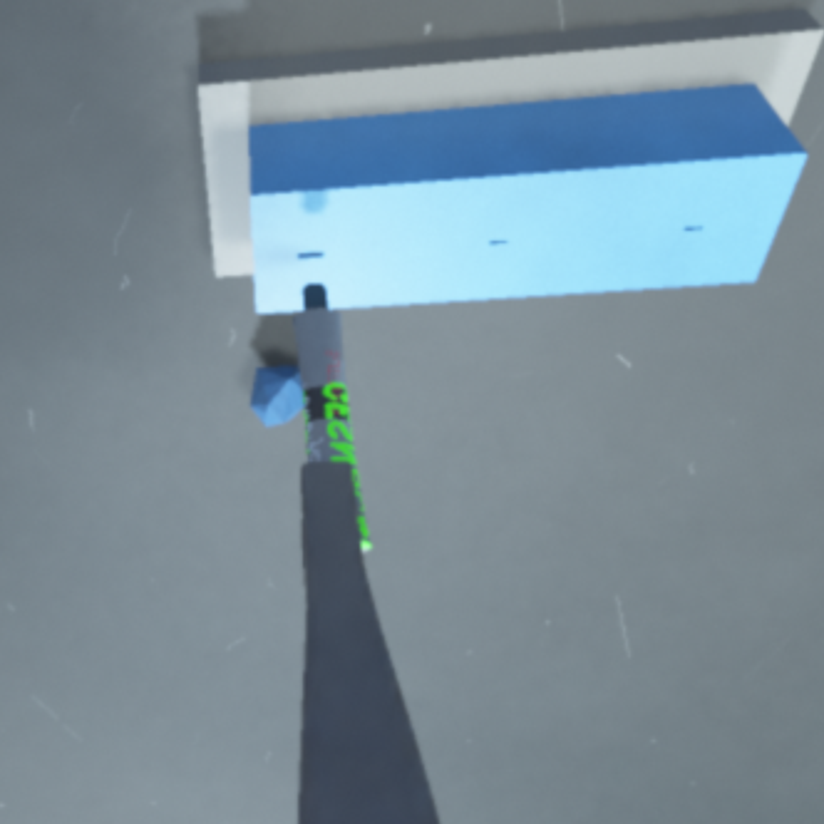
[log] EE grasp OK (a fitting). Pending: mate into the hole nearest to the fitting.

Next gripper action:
It's lined up and straight, so push it straight in.

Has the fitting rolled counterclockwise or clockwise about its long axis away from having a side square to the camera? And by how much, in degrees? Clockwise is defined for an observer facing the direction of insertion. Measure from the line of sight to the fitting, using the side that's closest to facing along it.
Unclear from this view: somewhere between 14.0° clockwise and 16.0° counterclockwise. I'd look again from closer, or from another side.

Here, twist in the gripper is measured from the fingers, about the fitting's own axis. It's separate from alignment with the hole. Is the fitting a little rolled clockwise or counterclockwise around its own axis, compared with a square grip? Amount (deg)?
Can't tell exactly from this view: probably between 4.0° clockwise and 26.0° counterclockwise. I'd look again from closer, or from another side.
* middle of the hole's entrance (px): (310, 255)
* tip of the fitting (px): (313, 284)
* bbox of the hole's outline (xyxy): [298, 252, 323, 258]
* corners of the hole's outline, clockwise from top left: (298, 254), (323, 252), (323, 256), (298, 258)
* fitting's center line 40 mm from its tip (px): (330, 453)
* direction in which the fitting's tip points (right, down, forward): [0.04, -0.75, 0.66]
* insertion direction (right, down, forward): [0.04, -0.75, 0.66]
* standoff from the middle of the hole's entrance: 8.3 mm
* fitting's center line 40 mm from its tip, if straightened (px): (330, 453)
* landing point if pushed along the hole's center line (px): (310, 255)
